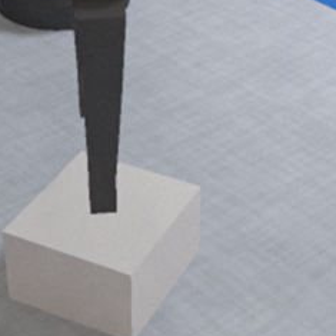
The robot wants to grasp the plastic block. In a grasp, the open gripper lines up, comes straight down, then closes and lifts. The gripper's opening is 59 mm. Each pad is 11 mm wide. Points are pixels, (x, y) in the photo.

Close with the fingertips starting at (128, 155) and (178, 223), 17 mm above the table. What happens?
A finger hits the plastic block on the way in.
